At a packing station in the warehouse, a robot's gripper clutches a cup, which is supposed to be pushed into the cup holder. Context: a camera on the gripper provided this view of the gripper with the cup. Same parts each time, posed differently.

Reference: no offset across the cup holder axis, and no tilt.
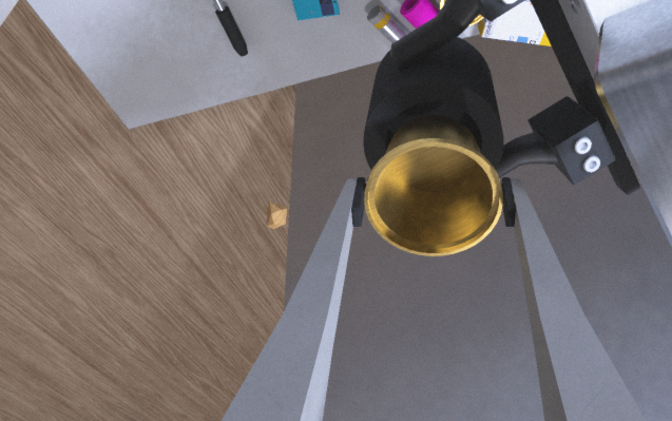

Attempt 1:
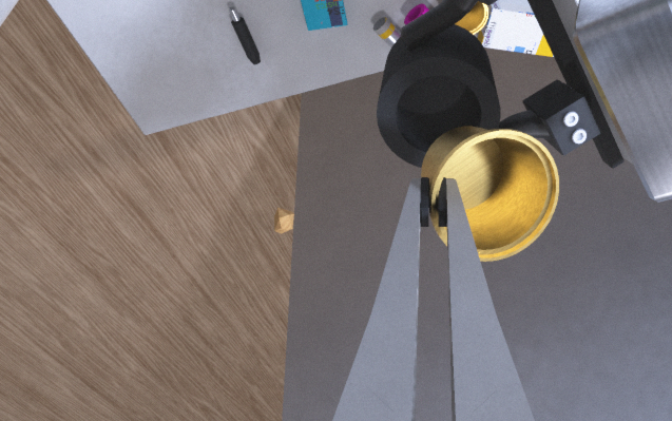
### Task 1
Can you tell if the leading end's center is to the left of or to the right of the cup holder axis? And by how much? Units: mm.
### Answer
right, 7.3 mm
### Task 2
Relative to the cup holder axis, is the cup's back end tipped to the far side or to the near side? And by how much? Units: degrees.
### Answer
near side, 10°
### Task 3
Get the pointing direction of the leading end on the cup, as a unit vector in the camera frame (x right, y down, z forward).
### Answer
[-0.32, -0.30, 0.90]
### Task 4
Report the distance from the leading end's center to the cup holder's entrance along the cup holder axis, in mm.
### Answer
34.7 mm

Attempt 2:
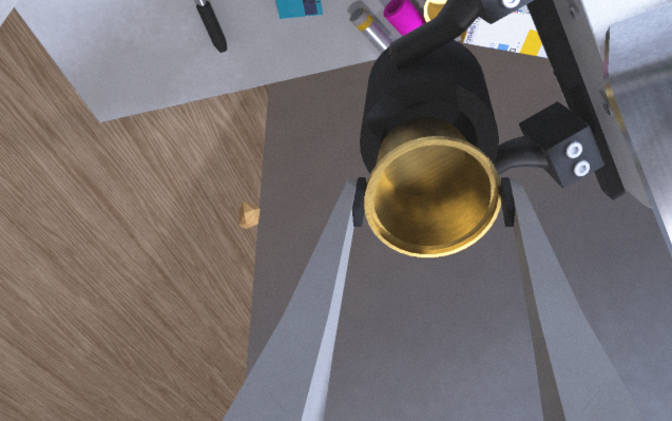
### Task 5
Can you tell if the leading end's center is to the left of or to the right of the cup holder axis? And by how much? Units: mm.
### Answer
left, 2.1 mm
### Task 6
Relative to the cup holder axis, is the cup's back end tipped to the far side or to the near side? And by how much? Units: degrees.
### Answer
near side, 2°
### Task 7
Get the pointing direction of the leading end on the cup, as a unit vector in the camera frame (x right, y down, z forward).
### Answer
[-0.13, -0.49, 0.86]
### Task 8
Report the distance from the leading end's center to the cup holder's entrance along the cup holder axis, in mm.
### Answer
7.7 mm

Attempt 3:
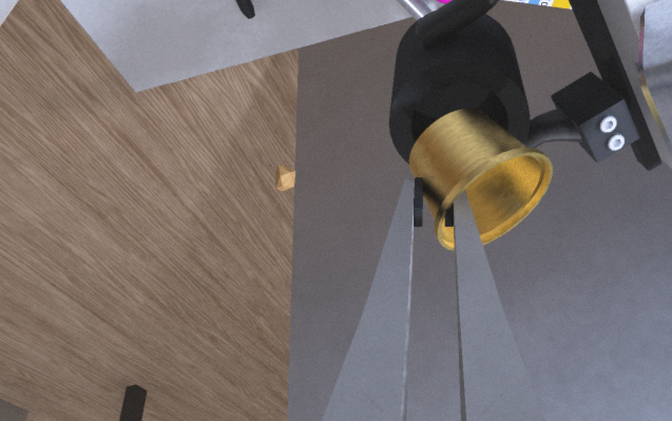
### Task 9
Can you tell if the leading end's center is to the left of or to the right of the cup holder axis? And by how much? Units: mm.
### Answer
left, 3.2 mm
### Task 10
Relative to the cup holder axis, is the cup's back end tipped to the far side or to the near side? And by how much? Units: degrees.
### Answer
far side, 16°
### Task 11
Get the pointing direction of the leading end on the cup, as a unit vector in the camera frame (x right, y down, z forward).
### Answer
[-0.50, -0.67, 0.55]
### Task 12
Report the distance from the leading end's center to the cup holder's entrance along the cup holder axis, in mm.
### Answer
11.4 mm

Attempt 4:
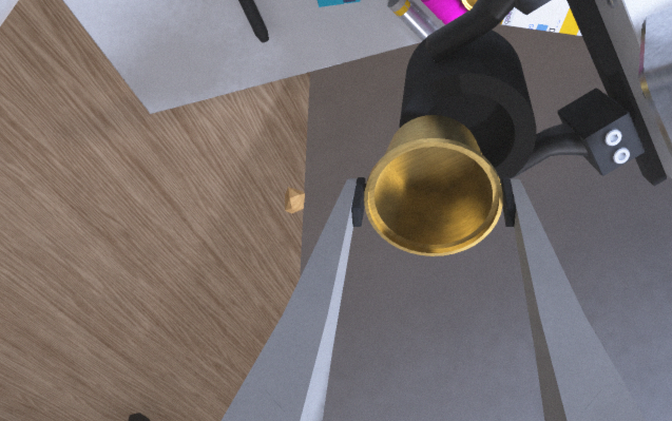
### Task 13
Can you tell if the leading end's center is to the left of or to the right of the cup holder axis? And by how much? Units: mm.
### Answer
left, 10.4 mm
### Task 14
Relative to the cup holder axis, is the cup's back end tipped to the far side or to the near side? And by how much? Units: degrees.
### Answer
near side, 1°
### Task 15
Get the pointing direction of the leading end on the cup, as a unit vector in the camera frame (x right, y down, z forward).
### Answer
[0.00, -0.53, 0.85]
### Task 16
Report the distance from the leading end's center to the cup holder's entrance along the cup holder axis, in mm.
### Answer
10.9 mm

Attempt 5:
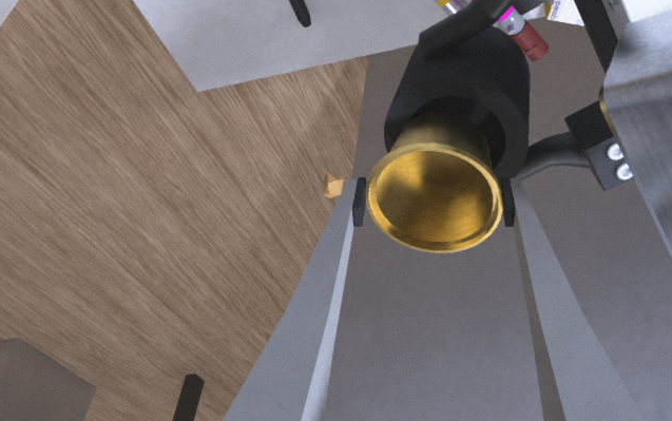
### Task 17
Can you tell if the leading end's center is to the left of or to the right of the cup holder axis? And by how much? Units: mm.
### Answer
left, 2.9 mm
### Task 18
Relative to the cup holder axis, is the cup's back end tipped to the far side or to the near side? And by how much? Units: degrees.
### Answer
far side, 3°
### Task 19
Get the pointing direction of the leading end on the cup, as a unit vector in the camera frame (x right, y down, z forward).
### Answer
[0.12, -0.61, 0.78]
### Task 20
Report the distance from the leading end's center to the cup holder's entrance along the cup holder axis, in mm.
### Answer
1.6 mm

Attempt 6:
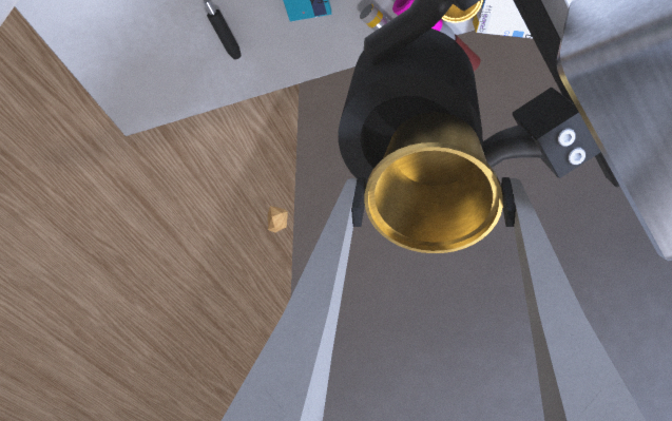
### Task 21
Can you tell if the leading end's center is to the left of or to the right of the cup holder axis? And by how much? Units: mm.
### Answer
right, 7.4 mm
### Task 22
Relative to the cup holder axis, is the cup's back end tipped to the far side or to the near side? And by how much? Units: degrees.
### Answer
far side, 5°
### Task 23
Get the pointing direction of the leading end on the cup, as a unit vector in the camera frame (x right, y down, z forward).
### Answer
[0.02, -0.60, 0.80]
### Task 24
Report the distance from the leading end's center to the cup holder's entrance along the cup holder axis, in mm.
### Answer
1.7 mm

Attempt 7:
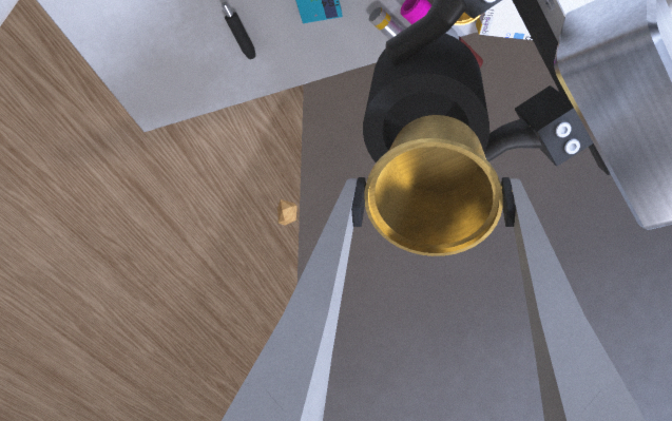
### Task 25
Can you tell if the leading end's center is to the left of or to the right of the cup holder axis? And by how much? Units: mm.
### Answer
right, 3.5 mm
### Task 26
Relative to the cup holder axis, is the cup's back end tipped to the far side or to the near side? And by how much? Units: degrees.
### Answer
0°
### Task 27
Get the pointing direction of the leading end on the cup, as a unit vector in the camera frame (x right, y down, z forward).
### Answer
[0.05, -0.53, 0.85]
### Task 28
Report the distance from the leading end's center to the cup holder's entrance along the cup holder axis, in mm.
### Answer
25.6 mm
